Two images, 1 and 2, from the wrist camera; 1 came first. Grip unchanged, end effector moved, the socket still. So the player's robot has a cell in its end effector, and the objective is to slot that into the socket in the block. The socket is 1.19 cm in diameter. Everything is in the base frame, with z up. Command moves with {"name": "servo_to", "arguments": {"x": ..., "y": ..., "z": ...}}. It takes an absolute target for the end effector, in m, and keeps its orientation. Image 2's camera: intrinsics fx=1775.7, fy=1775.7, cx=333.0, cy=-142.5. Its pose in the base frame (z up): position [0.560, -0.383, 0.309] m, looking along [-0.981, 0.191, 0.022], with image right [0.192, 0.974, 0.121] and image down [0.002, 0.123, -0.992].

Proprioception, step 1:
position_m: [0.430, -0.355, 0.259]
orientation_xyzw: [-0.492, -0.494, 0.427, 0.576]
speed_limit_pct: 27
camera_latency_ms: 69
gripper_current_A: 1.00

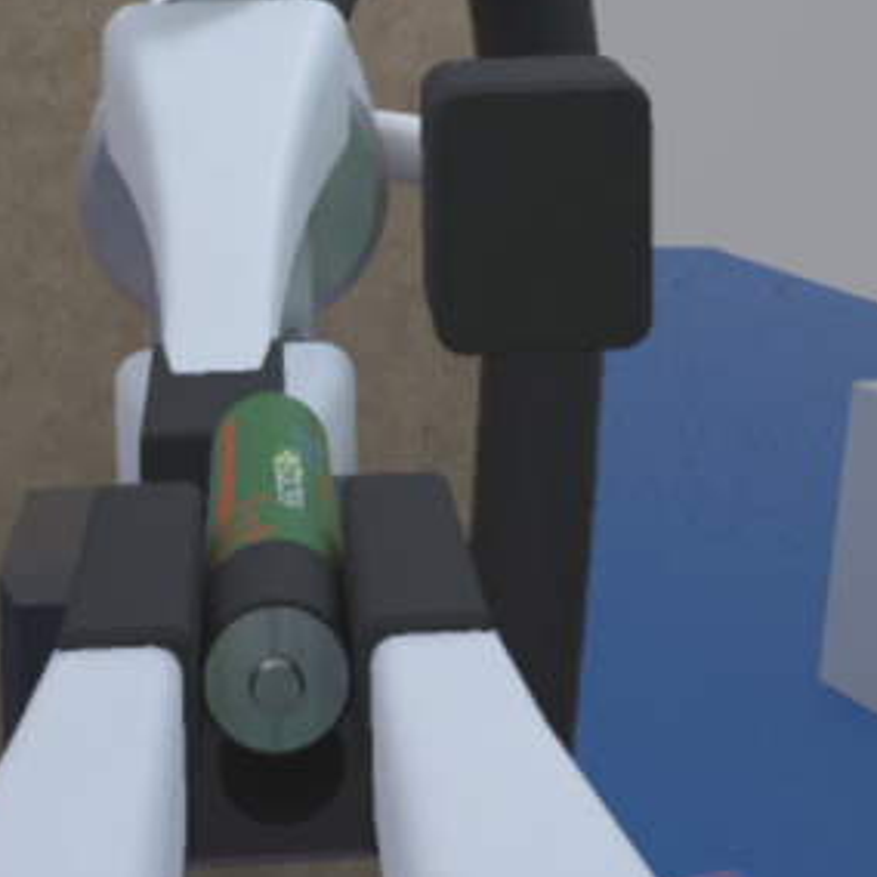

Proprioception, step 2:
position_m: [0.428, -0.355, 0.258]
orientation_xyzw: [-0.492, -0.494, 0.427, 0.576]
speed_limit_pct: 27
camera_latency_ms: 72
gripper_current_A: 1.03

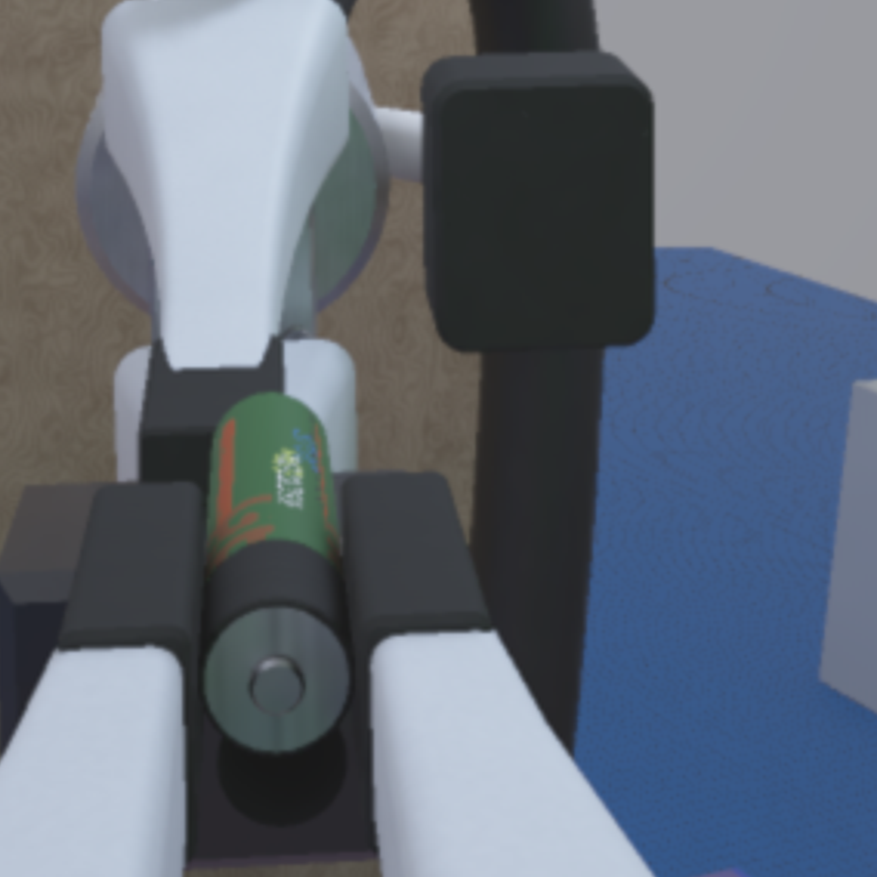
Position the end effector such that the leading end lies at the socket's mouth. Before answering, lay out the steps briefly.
Now at [0.428, -0.355, 0.258]
Move by [0.000, 0.005, -0.028]
x: 0.428 + 0.000 = 0.428
y: -0.355 + 0.005 = -0.350
z: 0.258 - 0.028 = 0.230
Answer: {"name": "servo_to", "arguments": {"x": 0.428, "y": -0.350, "z": 0.230}}
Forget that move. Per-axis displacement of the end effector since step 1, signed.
[-0.002, 0.000, -0.001]
